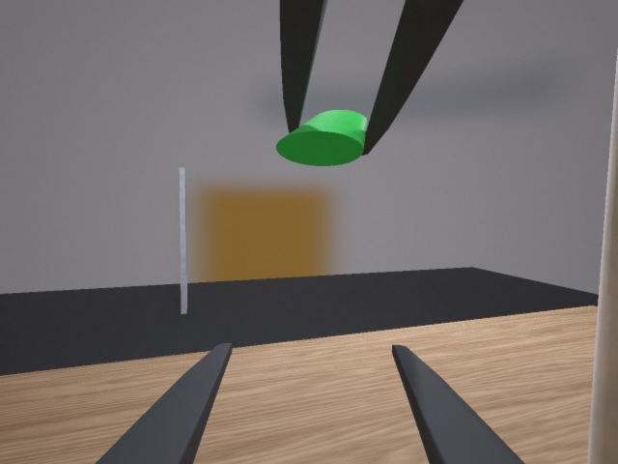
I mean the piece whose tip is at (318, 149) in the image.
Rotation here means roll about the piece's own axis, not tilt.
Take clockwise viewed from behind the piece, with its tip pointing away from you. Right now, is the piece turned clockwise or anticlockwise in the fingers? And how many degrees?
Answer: Clockwise, 13°
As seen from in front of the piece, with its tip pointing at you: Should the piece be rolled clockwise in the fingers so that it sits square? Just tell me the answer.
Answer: Yes
